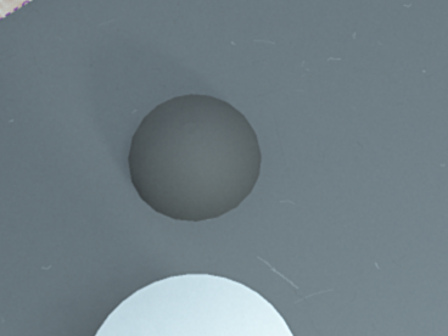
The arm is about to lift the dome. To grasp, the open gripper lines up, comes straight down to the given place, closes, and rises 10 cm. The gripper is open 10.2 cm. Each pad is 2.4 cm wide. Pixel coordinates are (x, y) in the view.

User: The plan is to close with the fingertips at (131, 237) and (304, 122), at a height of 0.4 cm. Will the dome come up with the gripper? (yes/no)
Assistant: yes
